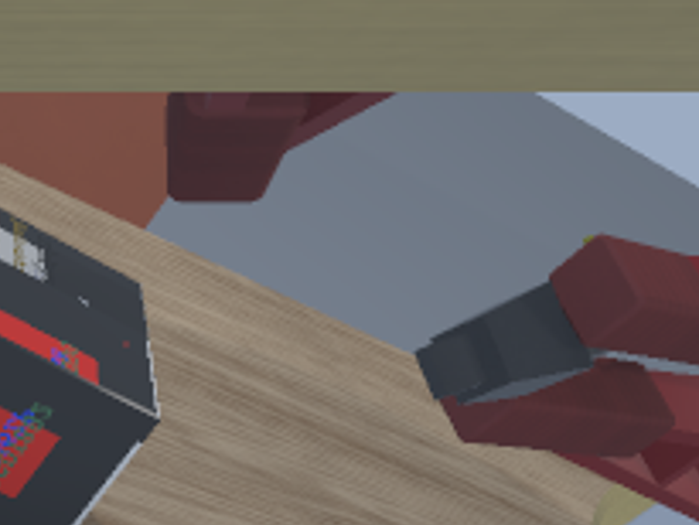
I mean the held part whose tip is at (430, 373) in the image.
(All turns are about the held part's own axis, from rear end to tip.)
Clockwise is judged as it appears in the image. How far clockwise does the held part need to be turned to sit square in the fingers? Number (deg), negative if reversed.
-14

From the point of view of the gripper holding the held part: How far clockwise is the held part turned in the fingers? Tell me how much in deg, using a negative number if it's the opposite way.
-14
